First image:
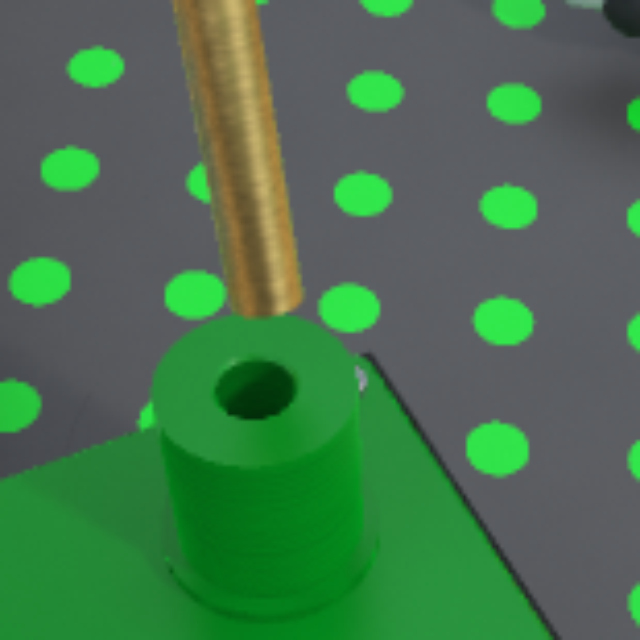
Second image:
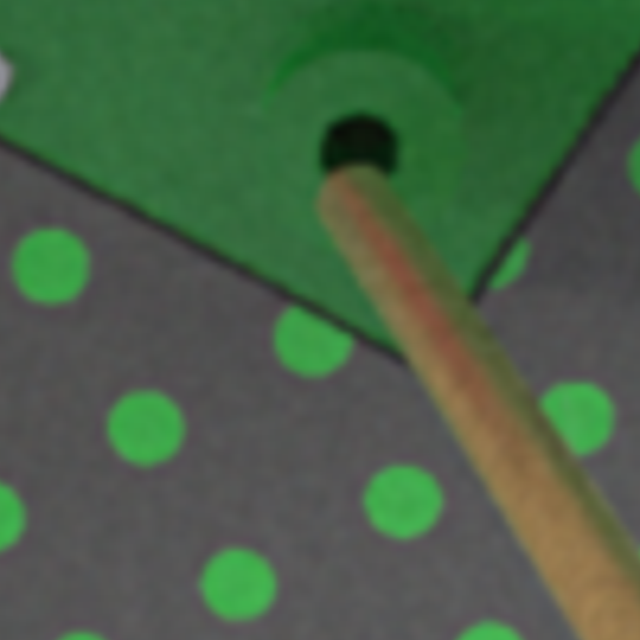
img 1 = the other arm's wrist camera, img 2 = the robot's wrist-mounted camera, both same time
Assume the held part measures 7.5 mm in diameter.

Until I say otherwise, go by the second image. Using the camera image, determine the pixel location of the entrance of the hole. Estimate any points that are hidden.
(360, 153)
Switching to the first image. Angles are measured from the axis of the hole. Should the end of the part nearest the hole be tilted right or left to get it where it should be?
left
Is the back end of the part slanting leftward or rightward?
It slants leftward.
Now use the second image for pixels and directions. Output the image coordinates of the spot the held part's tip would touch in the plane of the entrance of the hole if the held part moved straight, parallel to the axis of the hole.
(354, 179)
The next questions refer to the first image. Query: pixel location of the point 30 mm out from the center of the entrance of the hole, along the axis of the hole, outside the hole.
(228, 158)
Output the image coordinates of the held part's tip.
(267, 301)
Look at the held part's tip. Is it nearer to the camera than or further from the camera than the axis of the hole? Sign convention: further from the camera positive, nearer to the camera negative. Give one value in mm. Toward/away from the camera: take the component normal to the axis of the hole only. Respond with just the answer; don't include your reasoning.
1.8
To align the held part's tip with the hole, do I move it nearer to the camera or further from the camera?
nearer
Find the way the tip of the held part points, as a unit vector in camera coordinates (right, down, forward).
[0.11, 0.83, 0.54]
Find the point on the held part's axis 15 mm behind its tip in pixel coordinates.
(241, 157)
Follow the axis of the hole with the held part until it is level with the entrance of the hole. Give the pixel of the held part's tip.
(274, 371)
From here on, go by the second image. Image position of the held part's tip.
(354, 199)
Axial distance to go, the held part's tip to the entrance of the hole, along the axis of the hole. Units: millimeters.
10.2 mm
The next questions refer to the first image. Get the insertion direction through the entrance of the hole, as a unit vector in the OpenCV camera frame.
[0.00, 0.60, 0.80]
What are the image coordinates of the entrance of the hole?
(255, 386)
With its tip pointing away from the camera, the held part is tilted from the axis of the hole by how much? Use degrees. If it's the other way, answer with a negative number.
-21.2
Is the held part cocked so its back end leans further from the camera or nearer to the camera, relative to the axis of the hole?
further
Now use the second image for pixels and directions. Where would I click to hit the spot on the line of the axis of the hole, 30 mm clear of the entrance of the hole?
(358, 215)
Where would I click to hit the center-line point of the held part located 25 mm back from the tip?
(429, 315)
